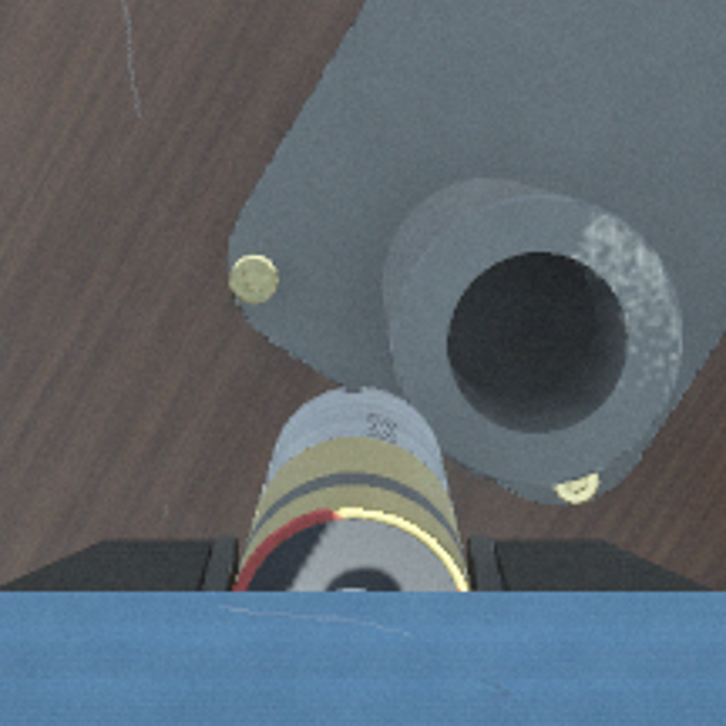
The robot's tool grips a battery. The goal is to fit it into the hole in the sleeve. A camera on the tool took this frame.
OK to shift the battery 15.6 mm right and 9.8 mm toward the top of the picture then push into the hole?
Yes. It's already straight, so go ahead.
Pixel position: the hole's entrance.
(537, 344)
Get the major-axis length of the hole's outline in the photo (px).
183 px
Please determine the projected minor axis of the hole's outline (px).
178 px
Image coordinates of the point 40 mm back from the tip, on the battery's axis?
(353, 586)
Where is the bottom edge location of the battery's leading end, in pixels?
(357, 553)
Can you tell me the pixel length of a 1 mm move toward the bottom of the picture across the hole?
11.6
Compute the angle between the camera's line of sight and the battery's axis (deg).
10 degrees
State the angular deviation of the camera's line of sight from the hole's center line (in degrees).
8 degrees
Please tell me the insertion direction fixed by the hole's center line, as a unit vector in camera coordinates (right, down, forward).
[0.00, -0.25, 0.97]
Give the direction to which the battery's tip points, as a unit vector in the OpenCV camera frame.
[0.01, -0.25, 0.97]
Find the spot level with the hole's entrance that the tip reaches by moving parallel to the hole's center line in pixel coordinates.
(357, 455)
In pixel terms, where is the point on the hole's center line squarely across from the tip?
(546, 354)
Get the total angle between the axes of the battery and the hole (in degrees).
0 degrees
